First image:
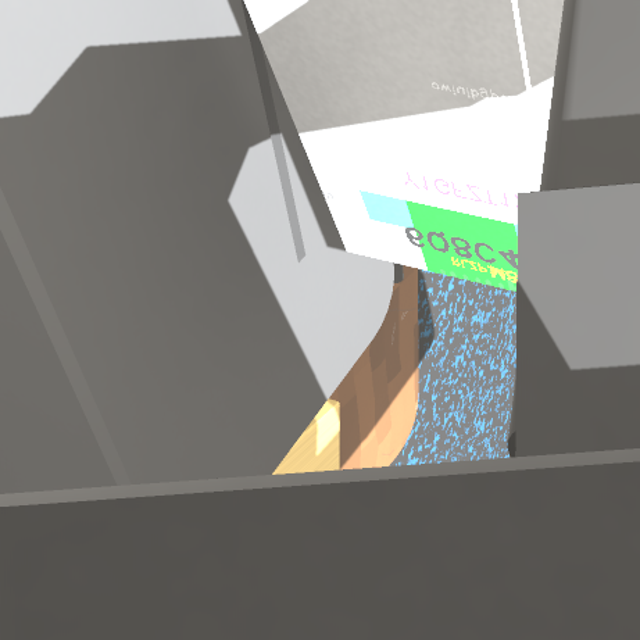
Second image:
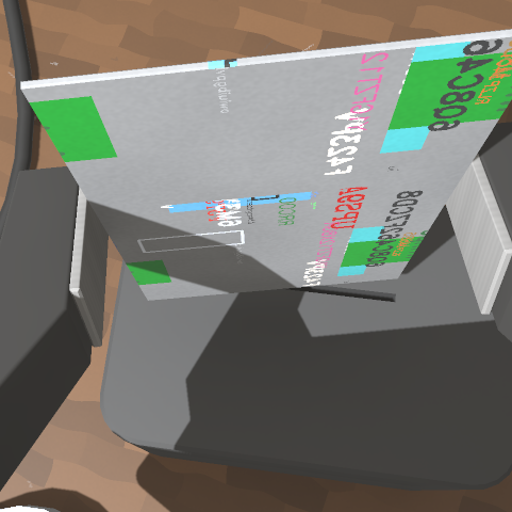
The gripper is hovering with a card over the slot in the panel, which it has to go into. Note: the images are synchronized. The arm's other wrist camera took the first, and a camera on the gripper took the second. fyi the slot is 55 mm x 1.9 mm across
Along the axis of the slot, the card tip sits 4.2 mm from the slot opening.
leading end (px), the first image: (284, 95)
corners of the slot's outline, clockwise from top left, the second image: (152, 265), (393, 293), (393, 301), (151, 273)
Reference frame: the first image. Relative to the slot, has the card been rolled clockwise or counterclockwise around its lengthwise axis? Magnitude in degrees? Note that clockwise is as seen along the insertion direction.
counterclockwise, 12 degrees
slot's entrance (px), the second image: (271, 283)
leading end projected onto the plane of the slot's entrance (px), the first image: (252, 88)
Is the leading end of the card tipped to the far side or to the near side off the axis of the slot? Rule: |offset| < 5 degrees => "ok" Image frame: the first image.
ok
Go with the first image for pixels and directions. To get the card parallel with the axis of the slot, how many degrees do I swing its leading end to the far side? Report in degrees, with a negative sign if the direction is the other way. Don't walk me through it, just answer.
-2
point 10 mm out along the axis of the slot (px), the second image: (273, 270)
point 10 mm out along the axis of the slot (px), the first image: (338, 95)
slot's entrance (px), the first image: (263, 78)
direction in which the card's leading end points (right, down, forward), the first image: [-0.94, -0.23, 0.26]
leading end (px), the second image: (271, 288)
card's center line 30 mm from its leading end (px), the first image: (524, 142)
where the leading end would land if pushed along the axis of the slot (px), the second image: (270, 293)
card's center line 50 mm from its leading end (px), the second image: (275, 196)
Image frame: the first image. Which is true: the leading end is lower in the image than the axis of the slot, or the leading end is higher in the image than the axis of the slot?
lower
